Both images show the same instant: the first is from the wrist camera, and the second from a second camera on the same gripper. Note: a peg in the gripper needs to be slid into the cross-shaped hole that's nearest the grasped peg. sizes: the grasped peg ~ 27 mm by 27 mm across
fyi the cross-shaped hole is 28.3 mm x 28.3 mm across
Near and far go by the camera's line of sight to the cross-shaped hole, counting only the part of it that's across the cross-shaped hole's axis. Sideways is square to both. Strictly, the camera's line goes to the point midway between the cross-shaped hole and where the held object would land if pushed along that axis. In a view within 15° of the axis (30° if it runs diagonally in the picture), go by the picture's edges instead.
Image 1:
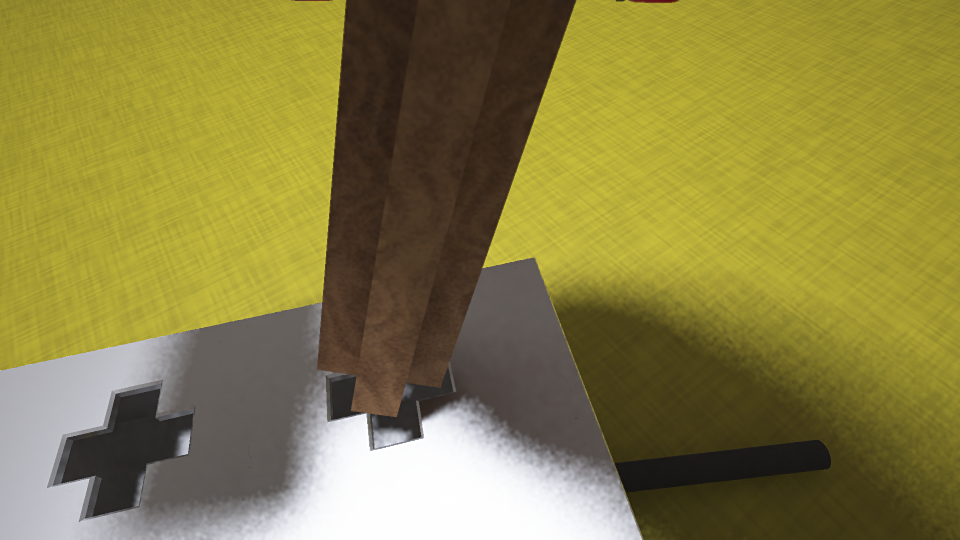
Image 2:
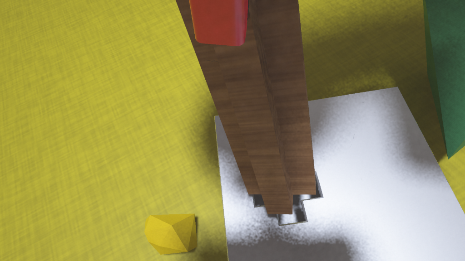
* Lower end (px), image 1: (382, 361)
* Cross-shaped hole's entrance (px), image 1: (389, 383)
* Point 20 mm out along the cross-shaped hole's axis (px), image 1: (370, 340)
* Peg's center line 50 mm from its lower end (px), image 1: (422, 174)
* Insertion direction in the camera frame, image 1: [0.06, 0.62, 0.79]
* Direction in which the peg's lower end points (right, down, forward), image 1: [-0.25, 0.73, 0.64]
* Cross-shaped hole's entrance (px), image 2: (285, 189)
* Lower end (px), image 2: (281, 184)
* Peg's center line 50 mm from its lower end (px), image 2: (258, 83)
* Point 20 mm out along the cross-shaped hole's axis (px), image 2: (288, 173)
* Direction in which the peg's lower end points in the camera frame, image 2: [0.25, 0.73, 0.64]
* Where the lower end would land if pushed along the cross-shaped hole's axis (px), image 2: (280, 189)
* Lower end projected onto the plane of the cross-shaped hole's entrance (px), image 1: (388, 375)
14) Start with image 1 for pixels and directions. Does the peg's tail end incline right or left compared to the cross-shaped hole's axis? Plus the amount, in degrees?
Right, 21°
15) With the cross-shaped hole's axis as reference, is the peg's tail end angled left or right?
Right
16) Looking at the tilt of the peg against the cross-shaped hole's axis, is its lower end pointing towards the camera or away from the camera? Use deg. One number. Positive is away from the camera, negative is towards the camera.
-1
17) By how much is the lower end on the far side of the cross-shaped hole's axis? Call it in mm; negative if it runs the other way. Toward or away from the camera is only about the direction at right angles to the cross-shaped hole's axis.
2.0
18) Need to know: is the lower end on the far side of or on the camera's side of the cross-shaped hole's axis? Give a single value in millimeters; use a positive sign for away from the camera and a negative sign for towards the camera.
2.0
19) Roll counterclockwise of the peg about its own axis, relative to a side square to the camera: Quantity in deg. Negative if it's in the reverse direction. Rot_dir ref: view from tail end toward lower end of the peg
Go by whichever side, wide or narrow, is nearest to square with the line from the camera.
2
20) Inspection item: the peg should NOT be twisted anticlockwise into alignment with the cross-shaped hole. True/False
False
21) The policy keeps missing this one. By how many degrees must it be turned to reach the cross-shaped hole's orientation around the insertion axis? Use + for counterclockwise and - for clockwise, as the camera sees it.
13°
